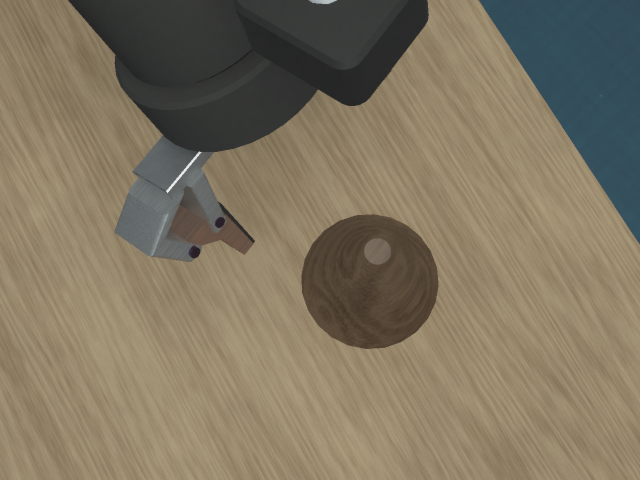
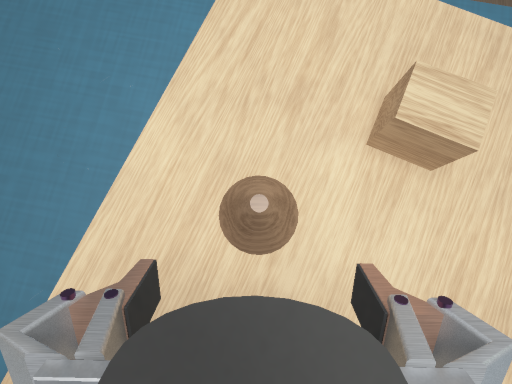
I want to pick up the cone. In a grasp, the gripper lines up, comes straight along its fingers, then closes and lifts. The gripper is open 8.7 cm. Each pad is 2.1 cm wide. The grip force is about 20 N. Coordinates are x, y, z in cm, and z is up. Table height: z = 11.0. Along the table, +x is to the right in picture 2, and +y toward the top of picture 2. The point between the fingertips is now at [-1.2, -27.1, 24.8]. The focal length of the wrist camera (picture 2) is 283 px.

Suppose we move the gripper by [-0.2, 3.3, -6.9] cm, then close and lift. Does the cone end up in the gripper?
No

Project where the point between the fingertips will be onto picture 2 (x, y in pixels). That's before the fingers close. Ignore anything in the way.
[252, 221]

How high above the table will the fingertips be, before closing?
6.9 cm

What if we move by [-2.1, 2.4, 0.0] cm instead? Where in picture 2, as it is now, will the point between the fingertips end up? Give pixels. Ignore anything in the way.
[209, 226]

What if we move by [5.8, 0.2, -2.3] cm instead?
[365, 272]
